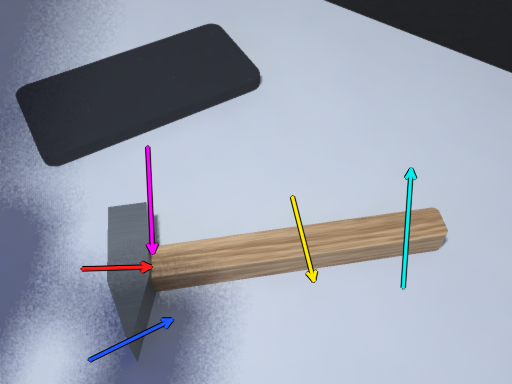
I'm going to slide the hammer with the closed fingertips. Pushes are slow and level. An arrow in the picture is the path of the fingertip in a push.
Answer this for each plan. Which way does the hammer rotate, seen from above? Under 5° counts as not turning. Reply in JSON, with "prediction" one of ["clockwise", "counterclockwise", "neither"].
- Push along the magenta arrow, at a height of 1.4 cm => {"prediction": "neither"}
